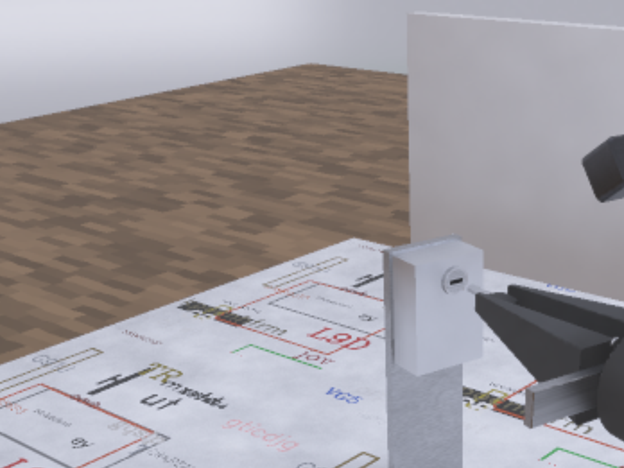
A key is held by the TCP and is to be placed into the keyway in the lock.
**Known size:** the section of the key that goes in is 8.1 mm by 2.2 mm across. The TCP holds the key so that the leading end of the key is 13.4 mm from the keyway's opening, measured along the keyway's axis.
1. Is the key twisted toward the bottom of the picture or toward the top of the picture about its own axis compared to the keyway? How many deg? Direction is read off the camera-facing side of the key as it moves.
Can't tell exactly from this view: somewhere between 33.0° up and 7.0° down. A closer look or another angle would help.

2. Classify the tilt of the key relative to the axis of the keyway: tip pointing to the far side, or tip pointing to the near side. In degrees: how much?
Can't tell exactly from this view: probably between 14.0° to the near side and 15.0° to the far side. I'd look again from closer, or from another side.

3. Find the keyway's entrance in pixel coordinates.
(456, 281)

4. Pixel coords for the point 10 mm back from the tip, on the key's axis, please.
(479, 291)

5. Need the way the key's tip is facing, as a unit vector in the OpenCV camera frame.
[-0.43, -0.29, 0.86]

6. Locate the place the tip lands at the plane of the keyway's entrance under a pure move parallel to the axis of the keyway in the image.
(457, 280)
